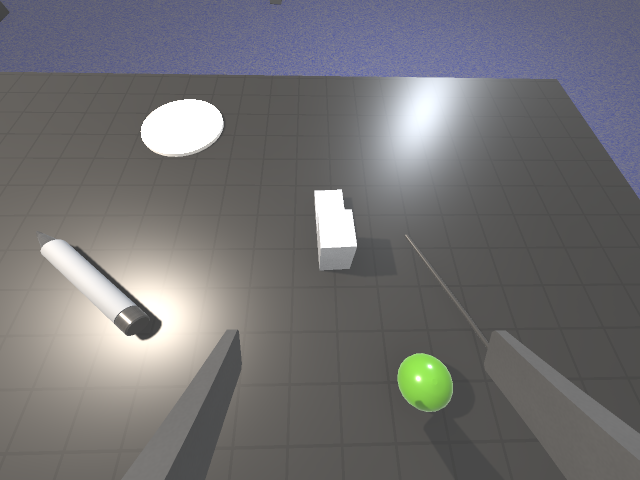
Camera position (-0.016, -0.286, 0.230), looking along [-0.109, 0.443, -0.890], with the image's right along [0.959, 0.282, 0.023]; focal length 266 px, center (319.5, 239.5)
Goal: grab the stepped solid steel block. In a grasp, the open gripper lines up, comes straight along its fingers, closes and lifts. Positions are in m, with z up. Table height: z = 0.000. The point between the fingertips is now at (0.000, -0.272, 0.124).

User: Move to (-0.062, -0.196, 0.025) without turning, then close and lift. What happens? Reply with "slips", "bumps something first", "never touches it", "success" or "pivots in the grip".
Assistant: bumps something first
